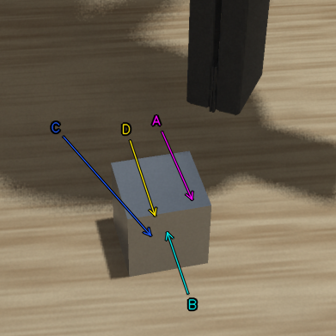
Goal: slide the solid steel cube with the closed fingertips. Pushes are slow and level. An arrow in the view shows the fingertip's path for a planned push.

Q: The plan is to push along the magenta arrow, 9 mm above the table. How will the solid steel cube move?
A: It slides, and turns clockwise by about 40° (seen from above).
